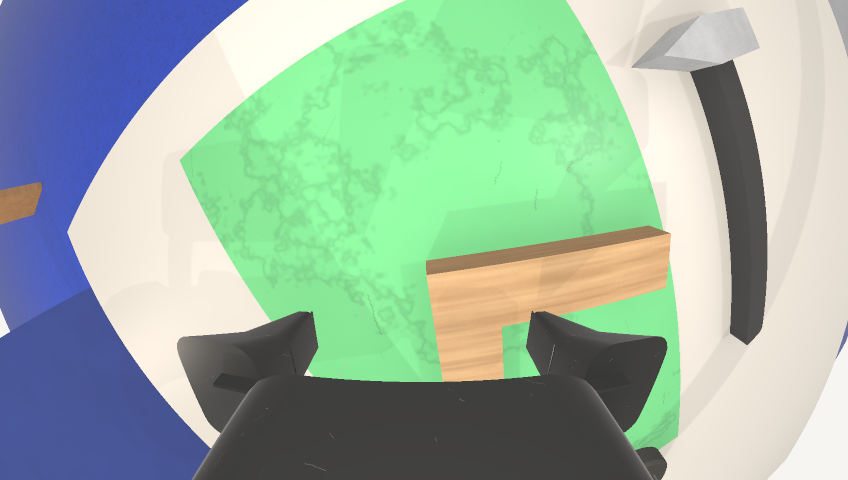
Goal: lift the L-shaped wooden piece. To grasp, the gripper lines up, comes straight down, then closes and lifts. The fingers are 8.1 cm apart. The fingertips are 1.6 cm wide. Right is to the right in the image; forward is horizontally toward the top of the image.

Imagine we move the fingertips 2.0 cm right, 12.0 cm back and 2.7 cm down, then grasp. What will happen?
The fingers miss it, and close on air.

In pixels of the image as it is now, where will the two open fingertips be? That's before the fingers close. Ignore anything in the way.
(391, 463) and (514, 458)
